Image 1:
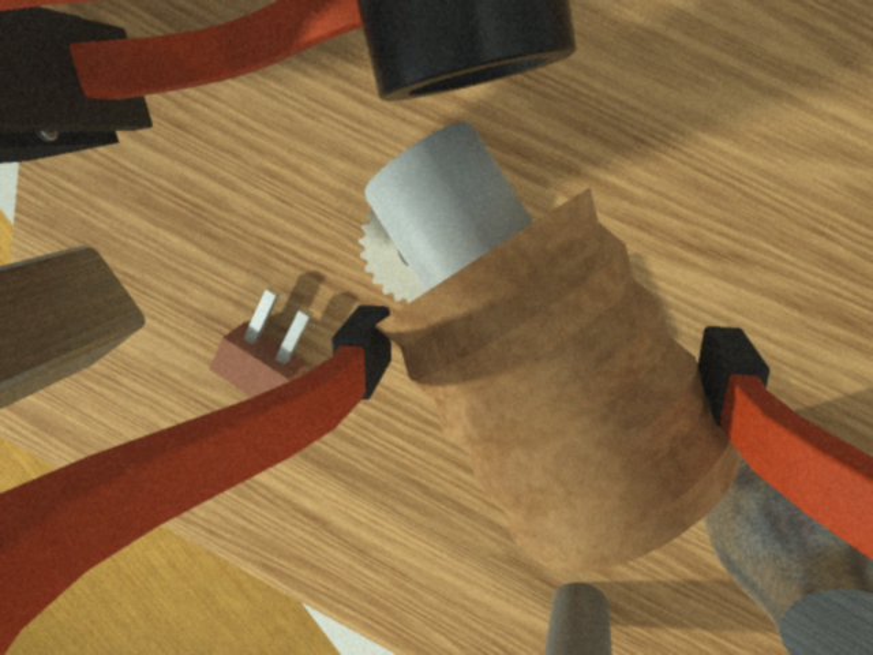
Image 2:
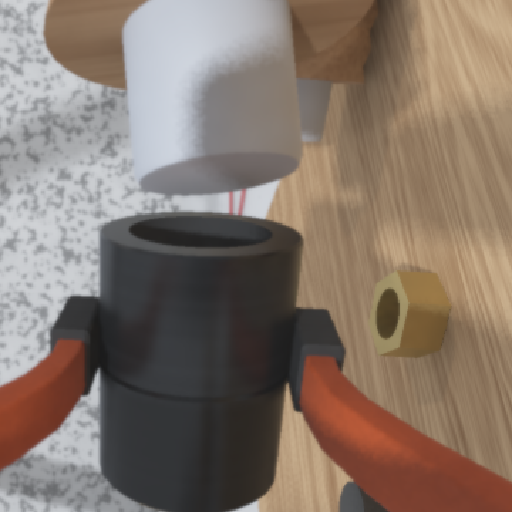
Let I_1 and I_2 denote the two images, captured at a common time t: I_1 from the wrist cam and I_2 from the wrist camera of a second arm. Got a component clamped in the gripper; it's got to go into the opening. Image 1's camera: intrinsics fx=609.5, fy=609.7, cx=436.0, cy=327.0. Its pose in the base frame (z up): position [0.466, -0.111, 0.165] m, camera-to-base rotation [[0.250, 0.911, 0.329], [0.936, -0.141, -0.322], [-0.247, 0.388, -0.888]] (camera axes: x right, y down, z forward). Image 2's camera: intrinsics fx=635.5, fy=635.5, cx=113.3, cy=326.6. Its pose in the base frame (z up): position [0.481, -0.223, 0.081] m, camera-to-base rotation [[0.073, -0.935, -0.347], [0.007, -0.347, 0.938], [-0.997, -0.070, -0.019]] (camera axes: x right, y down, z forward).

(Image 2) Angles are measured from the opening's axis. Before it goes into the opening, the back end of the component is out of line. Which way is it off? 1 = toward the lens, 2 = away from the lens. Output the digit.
2
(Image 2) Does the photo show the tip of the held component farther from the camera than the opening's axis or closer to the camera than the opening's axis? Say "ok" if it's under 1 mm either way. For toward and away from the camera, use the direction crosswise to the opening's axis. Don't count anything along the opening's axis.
Closer
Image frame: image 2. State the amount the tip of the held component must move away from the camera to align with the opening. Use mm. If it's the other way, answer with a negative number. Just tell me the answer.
11.9
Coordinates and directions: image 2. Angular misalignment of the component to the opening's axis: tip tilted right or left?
Right
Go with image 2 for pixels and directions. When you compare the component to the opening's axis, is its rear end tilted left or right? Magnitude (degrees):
Left, 8°
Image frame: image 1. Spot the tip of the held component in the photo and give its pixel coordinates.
(416, 159)
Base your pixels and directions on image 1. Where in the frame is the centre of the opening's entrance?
(476, 77)
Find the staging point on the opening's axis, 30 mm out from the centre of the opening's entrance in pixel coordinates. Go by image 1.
(512, 269)
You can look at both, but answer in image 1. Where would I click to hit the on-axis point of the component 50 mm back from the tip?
(579, 416)
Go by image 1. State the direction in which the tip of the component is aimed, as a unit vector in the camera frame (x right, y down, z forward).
[-0.54, -0.84, -0.05]
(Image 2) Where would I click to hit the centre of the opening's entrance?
(199, 230)
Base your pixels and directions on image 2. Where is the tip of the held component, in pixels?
(217, 176)
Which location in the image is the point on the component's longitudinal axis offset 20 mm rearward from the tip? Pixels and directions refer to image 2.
(204, 19)
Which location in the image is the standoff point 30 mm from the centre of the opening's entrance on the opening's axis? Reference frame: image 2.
(212, 5)
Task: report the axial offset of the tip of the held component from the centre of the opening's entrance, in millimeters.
9.6 mm
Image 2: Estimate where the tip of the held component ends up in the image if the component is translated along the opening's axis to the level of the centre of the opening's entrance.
(212, 251)
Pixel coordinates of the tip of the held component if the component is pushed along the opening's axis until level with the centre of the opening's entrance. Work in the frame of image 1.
(402, 97)
